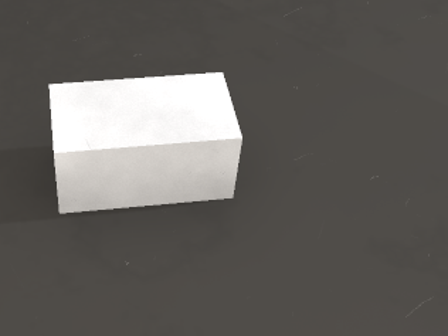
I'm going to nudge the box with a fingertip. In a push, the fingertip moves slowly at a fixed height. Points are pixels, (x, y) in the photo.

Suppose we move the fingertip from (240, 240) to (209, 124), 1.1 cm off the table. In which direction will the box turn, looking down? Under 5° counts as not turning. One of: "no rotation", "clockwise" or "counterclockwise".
counterclockwise
